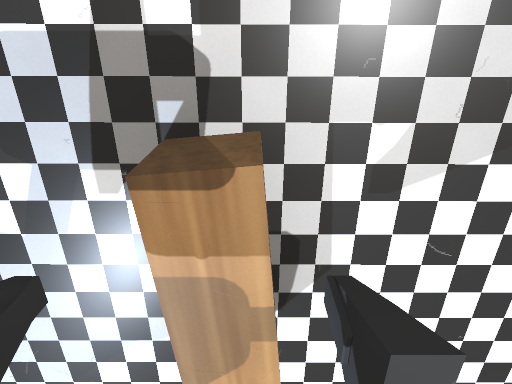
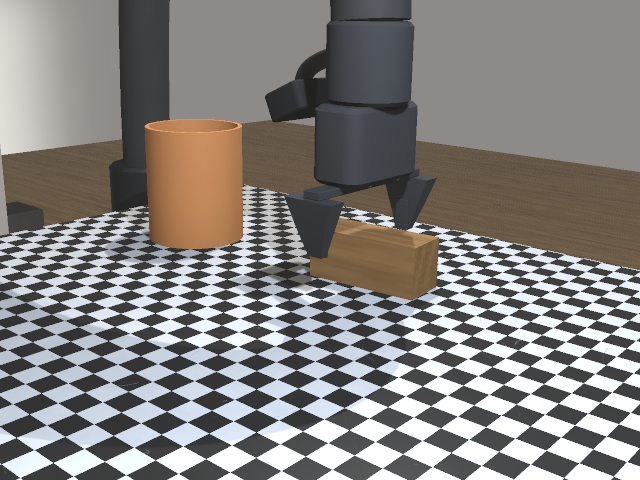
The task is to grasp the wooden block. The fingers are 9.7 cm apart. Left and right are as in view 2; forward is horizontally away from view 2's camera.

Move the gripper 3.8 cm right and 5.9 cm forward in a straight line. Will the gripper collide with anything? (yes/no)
yes
